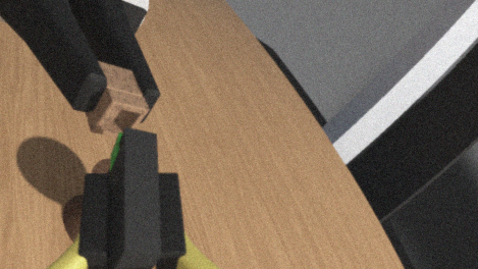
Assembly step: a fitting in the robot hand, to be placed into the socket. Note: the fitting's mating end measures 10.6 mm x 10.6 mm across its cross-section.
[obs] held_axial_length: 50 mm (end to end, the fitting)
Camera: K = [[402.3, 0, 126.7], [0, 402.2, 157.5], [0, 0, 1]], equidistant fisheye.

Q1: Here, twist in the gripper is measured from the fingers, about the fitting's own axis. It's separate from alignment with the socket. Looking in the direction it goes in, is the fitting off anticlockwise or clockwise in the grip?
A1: clockwise

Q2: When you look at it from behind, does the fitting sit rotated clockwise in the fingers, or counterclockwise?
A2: clockwise

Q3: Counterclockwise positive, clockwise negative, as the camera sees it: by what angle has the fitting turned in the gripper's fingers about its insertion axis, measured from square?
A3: -17°

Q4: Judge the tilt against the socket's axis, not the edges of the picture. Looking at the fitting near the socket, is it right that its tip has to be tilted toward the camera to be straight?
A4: Yes

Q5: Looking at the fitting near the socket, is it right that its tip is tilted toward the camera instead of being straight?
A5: No

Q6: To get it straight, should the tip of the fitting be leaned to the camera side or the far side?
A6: Lean it 12° to the camera side.

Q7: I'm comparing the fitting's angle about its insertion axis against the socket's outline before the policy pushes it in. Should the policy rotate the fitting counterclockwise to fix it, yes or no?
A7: No.

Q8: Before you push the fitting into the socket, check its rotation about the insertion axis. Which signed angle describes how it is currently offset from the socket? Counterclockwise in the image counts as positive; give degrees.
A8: +14°

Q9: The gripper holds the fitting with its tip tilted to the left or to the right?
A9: The tip is tilted to the right.

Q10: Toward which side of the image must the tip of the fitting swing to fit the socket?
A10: Left
